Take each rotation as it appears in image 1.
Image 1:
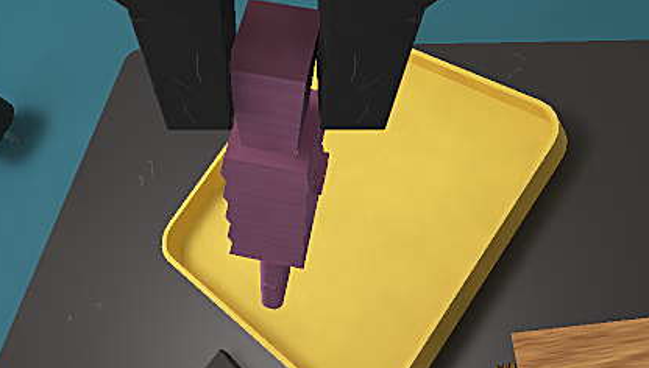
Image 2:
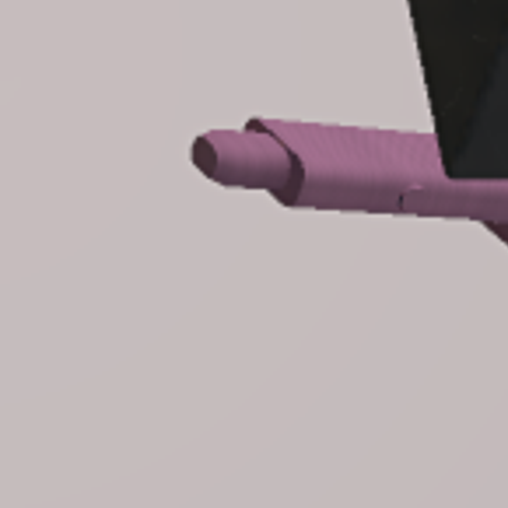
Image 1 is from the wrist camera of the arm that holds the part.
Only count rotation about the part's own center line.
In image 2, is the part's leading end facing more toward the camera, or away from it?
Toward
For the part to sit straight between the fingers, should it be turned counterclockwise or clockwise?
Counterclockwise
